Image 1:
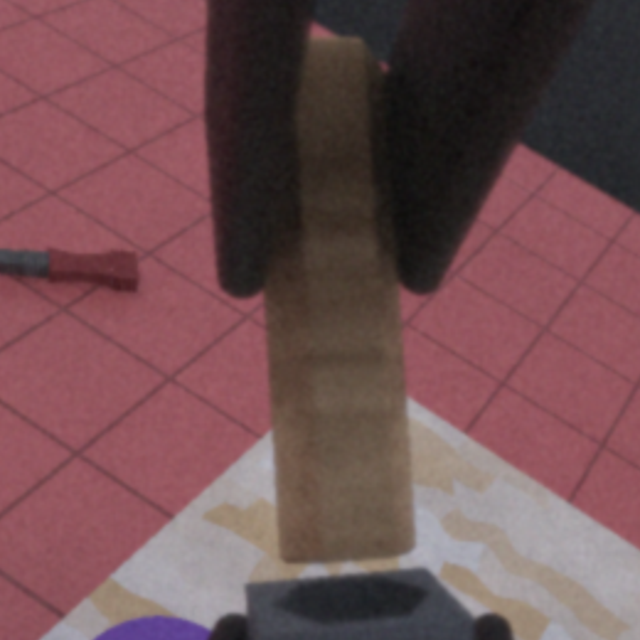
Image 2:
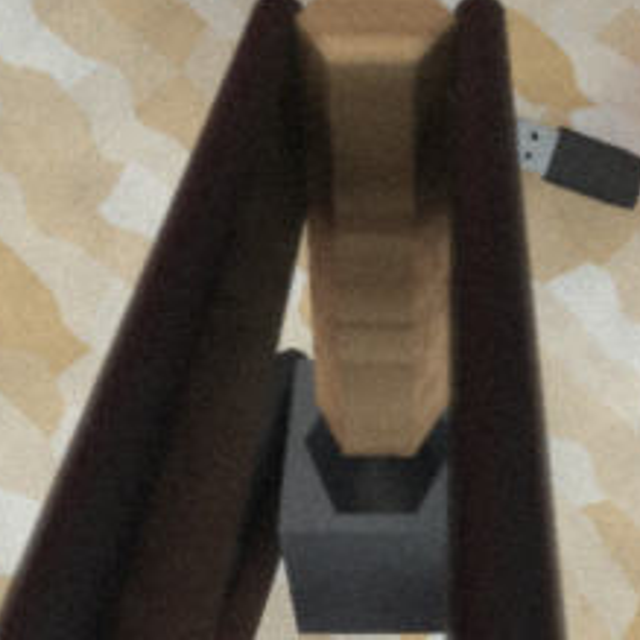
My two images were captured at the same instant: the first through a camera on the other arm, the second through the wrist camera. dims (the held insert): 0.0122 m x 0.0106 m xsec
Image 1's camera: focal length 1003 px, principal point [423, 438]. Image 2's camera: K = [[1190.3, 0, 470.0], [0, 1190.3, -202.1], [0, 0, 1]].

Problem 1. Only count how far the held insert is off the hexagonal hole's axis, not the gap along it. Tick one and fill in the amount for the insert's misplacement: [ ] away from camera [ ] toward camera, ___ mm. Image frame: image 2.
Away from camera, 1.9 mm
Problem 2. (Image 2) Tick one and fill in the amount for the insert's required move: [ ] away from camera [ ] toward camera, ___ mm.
Toward camera, 1.9 mm
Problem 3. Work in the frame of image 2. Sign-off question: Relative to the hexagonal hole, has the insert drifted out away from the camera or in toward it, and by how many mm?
Out away from the camera, 1.9 mm
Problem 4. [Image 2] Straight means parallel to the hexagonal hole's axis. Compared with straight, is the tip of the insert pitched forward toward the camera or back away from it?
The tip is pitched forward toward the camera.
